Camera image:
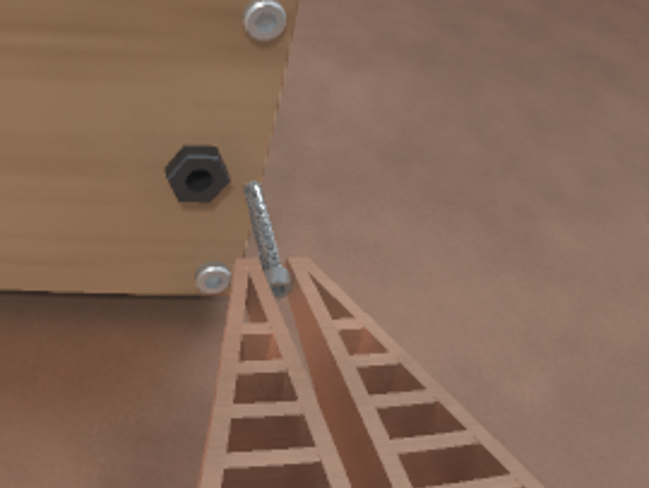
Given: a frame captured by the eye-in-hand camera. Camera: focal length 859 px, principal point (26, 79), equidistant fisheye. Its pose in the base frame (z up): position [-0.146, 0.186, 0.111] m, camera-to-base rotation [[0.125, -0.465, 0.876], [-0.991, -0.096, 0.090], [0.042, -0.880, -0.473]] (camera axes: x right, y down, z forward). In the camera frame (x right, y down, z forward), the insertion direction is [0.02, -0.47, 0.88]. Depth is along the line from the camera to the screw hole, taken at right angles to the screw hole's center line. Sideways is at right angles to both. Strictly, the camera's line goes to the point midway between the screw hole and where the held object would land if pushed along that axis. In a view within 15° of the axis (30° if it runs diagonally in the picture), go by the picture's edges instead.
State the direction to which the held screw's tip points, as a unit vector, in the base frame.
[0.99, 0.10, 0.12]
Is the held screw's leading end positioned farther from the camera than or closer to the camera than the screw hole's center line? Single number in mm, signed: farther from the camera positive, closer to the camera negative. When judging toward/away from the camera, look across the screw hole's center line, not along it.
4.4
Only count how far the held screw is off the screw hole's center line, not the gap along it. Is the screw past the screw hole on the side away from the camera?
Yes
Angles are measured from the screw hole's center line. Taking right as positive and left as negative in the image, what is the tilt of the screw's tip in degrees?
3.1°
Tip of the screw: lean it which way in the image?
Left
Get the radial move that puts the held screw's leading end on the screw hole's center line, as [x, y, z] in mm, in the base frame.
[-1.0, 9.1, 0.8]
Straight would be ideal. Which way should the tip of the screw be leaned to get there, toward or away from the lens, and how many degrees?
Away from the lens, 6.1°
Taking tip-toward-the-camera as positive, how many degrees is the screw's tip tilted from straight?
6.1 degrees
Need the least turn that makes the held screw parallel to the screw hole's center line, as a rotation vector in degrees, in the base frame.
[-1, 7, 0]
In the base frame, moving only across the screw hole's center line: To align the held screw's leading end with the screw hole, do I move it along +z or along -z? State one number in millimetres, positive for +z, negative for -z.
0.8
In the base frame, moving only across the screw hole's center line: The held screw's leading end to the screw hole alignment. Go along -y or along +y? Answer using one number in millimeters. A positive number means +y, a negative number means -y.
9.1
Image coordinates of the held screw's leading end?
(252, 187)
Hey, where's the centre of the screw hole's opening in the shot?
(199, 180)
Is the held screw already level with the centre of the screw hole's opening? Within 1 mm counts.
yes
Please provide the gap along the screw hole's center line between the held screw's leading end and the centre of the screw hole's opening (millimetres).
0.3 mm
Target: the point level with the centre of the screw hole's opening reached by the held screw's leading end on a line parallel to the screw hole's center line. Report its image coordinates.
(251, 186)
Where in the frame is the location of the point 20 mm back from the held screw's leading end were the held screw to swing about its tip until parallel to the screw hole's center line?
(278, 265)
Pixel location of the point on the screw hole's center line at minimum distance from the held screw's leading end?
(199, 181)
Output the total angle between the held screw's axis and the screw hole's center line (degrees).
6.9°
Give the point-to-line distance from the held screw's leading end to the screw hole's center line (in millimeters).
9.2 mm
